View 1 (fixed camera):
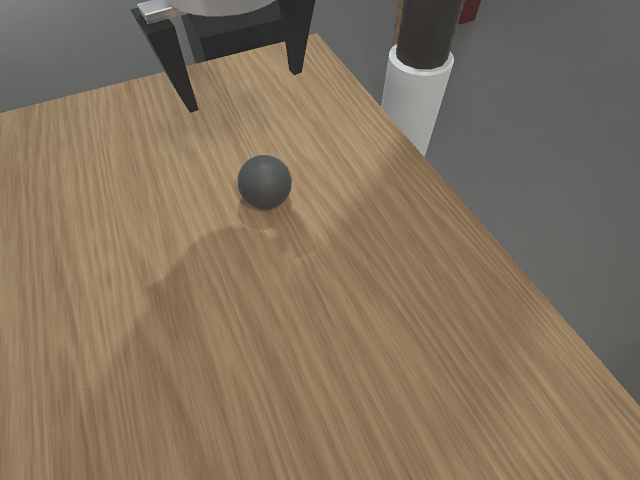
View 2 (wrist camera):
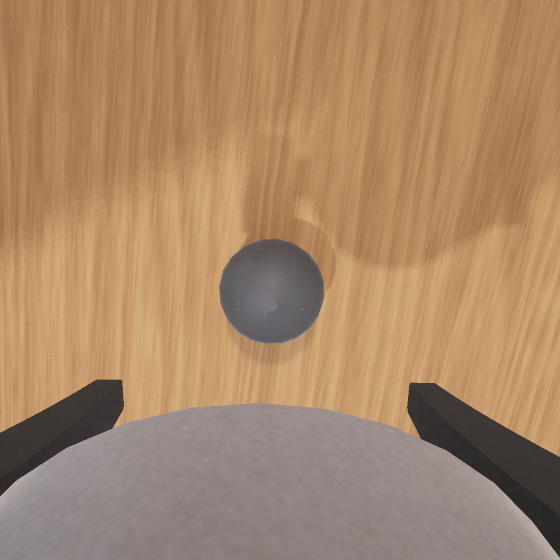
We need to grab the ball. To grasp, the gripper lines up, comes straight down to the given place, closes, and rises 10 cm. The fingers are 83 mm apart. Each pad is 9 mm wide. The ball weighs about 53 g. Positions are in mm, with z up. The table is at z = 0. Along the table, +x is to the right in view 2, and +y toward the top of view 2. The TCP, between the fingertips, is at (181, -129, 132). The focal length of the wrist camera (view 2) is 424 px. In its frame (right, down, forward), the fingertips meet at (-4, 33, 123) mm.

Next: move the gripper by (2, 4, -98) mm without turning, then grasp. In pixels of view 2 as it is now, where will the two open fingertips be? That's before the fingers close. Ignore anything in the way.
(193, 293) and (354, 295)

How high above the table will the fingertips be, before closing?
33 mm

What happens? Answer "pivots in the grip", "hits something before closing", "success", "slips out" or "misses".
success

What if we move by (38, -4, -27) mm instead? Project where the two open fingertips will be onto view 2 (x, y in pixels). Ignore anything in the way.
(257, 366) and (488, 368)

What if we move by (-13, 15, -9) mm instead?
(85, 332) and (359, 335)
